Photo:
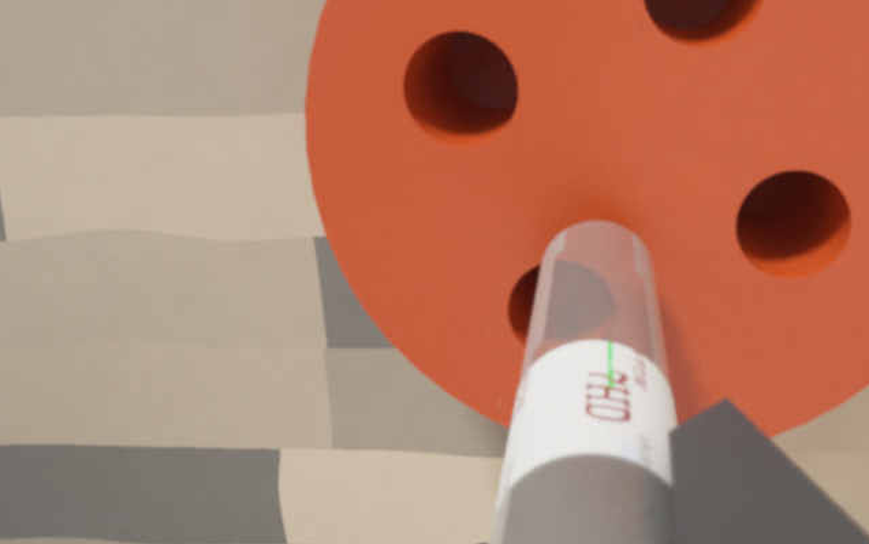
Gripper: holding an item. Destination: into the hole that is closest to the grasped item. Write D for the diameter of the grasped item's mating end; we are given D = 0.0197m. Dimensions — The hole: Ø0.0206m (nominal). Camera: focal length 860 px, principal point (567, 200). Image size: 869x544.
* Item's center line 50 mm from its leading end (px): (594, 427)
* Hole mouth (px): (561, 311)

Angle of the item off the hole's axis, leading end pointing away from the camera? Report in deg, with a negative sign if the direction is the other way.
-1
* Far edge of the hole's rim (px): (556, 361)

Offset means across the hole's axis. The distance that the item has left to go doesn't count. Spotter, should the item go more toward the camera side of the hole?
No

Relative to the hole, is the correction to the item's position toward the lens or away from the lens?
Away from the lens
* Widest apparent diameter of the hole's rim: 109 px
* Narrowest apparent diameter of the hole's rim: 100 px
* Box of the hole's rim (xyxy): [507, 260, 616, 361]
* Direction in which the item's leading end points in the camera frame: [0.04, -0.30, 0.95]

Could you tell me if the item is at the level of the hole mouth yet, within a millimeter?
No
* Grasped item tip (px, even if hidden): (597, 271)
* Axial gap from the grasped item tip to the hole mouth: 7 mm
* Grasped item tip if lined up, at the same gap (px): (559, 327)
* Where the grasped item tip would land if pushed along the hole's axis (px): (598, 258)

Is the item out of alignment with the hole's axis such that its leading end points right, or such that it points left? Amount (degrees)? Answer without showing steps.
Left, 1°

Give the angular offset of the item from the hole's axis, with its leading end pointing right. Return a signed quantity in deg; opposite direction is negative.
-1
